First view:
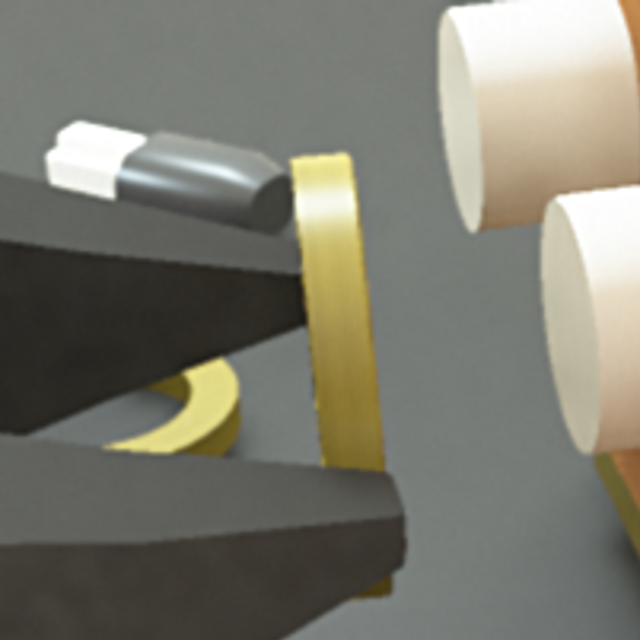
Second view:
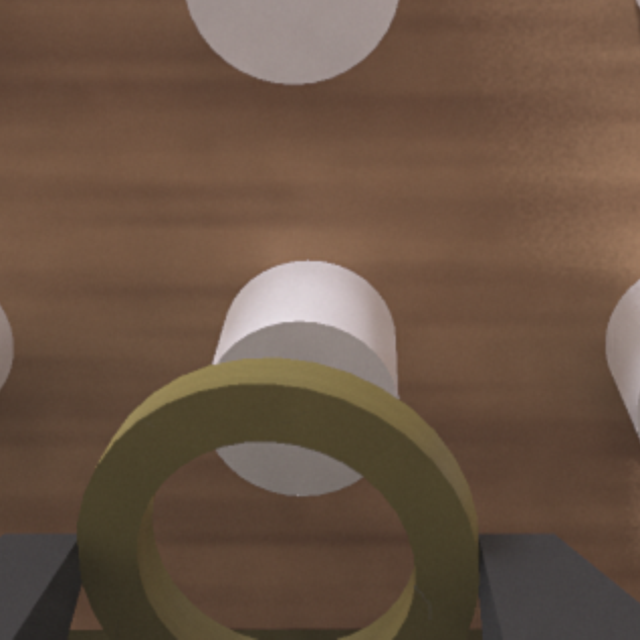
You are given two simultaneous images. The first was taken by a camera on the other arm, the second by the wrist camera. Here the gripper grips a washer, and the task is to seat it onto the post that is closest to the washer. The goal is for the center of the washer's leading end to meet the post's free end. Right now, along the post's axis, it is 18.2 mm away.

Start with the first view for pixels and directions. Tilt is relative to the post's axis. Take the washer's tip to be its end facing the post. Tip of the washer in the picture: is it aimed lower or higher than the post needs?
lower

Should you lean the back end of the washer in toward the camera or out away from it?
toward

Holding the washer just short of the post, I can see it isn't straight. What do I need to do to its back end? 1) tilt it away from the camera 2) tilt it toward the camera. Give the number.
2

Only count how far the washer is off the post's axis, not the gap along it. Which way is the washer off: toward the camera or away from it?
Away from the camera, 1.7 mm.

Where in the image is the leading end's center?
(370, 378)

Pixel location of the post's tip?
(569, 327)

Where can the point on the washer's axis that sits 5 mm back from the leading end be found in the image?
(314, 383)

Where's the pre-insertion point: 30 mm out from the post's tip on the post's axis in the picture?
(237, 373)

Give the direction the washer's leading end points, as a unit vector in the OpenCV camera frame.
[0.99, -0.10, 0.05]

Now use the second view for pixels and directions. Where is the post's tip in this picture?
(301, 410)

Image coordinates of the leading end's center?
(283, 532)

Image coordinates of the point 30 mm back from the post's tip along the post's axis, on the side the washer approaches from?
(279, 594)

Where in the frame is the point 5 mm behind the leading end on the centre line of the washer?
(274, 566)

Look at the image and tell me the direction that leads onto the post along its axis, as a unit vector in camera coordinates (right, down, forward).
[0.00, -0.25, 0.97]

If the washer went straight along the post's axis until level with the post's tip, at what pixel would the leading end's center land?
(296, 430)

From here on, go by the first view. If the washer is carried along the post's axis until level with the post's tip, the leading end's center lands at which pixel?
(569, 350)

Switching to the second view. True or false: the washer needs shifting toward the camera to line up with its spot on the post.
True

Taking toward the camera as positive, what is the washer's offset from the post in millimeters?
-2.7 mm
